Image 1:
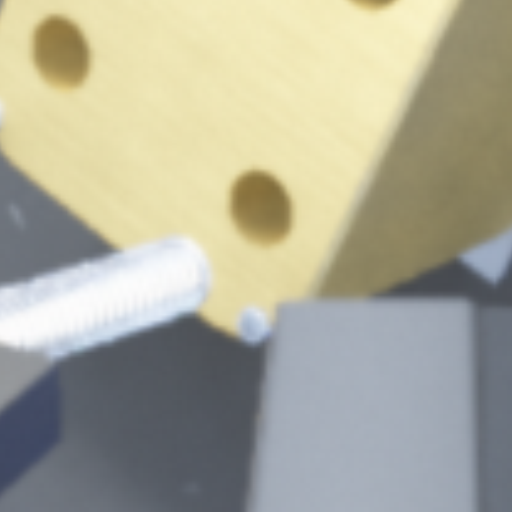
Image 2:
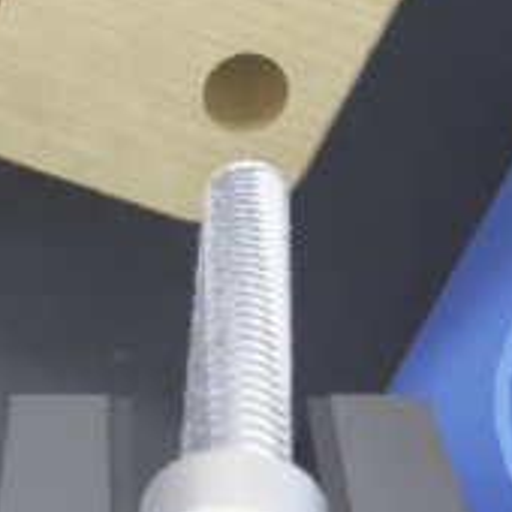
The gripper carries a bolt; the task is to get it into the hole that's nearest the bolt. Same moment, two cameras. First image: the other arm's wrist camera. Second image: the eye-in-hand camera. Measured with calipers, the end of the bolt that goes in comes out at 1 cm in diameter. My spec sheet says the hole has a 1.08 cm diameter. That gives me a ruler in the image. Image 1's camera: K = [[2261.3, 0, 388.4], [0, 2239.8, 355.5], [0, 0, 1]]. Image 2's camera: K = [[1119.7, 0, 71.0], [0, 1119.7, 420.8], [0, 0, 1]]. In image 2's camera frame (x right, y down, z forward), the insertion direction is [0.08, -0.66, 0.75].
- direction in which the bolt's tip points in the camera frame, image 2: [0.14, -0.65, 0.74]
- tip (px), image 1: [183, 273]
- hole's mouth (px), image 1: [260, 208]
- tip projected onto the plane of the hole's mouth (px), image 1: [257, 244]
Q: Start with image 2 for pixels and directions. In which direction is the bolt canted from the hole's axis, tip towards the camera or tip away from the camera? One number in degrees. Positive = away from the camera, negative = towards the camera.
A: +1
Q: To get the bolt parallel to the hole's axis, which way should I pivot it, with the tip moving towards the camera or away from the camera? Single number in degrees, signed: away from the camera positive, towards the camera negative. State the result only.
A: -1
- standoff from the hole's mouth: 16.2 mm
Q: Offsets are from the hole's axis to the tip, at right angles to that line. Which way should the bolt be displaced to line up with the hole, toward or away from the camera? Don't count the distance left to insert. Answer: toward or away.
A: toward
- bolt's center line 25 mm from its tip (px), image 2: [241, 319]
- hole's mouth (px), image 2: [245, 94]
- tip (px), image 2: [246, 195]
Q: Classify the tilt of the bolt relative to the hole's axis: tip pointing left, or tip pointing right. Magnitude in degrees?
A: 3° right
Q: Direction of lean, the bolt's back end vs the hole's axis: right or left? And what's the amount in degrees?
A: 3° left
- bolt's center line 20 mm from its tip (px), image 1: [75, 308]
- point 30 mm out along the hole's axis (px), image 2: [255, 219]
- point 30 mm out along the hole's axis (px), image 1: [117, 261]
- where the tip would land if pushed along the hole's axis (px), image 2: [242, 131]
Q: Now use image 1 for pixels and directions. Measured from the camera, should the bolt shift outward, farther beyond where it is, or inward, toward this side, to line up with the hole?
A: Inward
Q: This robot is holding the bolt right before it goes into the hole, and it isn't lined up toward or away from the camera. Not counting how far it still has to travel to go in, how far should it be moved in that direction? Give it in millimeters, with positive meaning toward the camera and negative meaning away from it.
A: +2.8 mm
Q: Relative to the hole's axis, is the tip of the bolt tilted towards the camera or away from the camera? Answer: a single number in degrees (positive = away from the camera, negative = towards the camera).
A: -3
